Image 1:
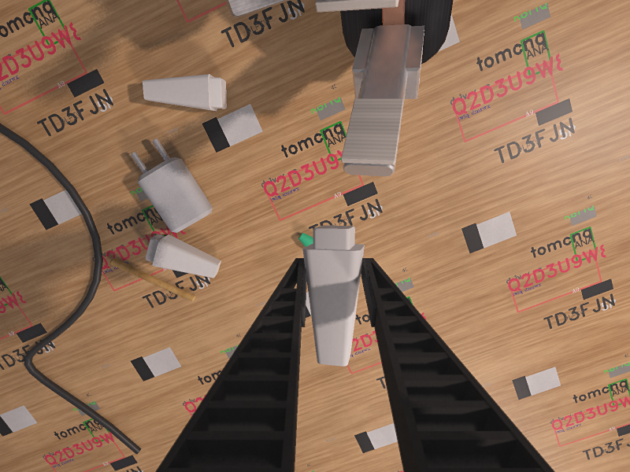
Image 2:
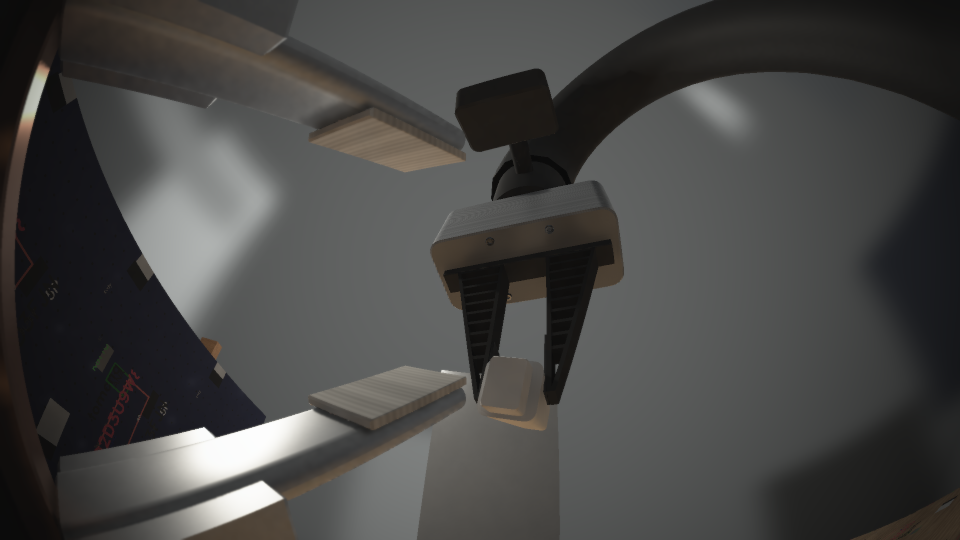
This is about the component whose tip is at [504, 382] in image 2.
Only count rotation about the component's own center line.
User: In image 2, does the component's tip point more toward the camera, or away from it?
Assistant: Toward

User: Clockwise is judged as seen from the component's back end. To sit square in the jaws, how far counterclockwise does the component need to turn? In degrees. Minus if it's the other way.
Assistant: -12
